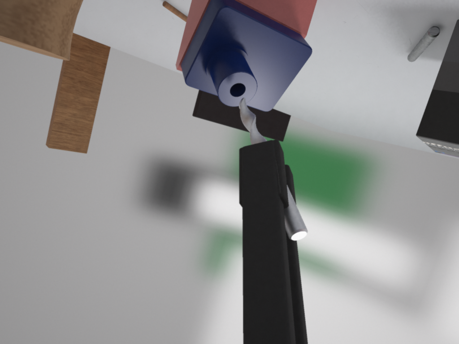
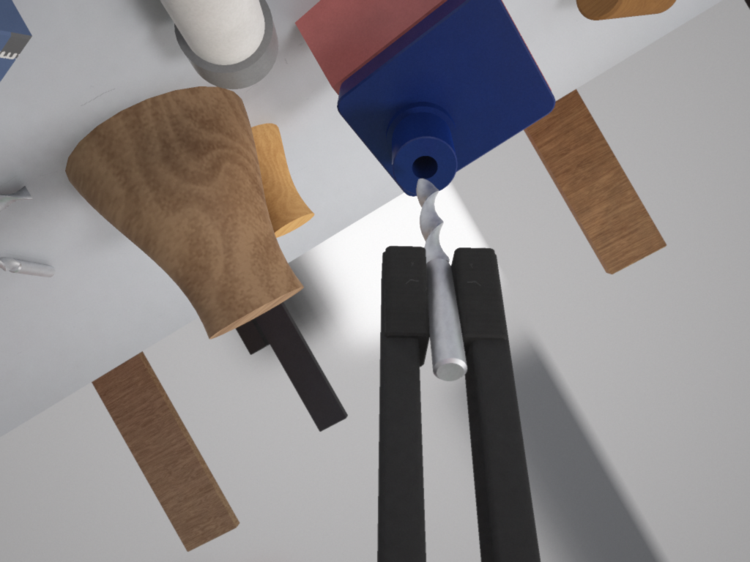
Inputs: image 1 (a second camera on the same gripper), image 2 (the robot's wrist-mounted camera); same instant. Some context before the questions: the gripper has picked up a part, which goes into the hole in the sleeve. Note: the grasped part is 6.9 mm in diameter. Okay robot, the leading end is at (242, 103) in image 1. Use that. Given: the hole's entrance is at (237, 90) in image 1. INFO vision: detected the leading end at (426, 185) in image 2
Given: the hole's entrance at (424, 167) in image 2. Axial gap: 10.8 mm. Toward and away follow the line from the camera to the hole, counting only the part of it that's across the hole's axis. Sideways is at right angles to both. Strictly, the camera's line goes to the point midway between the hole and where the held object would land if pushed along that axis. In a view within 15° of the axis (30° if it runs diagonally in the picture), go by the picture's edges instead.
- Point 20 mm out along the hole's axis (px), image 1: (248, 114)
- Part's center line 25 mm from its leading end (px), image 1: (256, 137)
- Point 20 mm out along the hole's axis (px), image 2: (429, 199)
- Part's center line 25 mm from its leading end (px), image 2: (432, 230)
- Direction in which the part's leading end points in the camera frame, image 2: [0.01, -0.63, 0.77]
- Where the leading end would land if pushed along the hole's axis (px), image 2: (424, 168)
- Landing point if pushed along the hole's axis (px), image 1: (236, 90)
